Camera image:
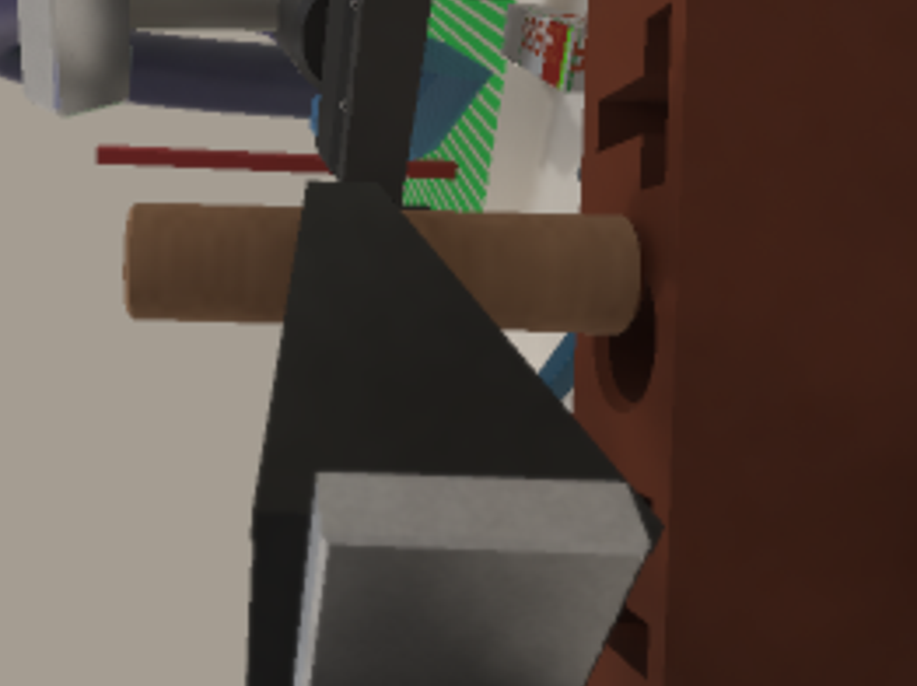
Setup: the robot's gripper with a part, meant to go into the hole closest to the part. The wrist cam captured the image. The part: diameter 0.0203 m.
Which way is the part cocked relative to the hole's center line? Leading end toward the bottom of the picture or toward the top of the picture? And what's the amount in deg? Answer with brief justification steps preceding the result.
Leading end at x=622, y=274
50 mm back along its center line: x=328, y=266
If it were straight, that would be at x=328, y=261
The difference has a component of 5.2 px toward the bottom of the picture
At about 5.83 px/mm, that's 5.2 / 5.83 = 0.9 mm
Its rear end leans asin(0.9 / 50) = 1° that way, so its leading end points toward the top of the picture
So: Up, 1°
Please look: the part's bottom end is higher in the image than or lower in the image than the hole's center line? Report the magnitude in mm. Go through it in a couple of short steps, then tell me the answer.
Leading end at x=622, y=274, hole at x=622, y=336
Gap along the axis ≈ 1.7 mm
Pushed straight in, it lands at x=632, y=275
Its miss has a component of 61.6 px toward the top of the picture
Scale that way ≈ 5.82 px/mm
Offset = 61.6 / 5.82 = 10.6 mm
So: Higher, 10.6 mm
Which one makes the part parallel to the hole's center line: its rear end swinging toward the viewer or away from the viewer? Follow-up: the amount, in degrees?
0°
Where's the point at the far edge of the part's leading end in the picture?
x=601, y=275
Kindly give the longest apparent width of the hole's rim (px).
130 px
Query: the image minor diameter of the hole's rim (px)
53 px
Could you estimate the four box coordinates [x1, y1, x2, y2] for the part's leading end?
[601, 221, 644, 327]
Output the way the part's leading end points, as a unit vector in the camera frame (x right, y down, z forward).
[1.00, 0.03, -0.02]
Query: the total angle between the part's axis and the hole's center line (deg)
1°
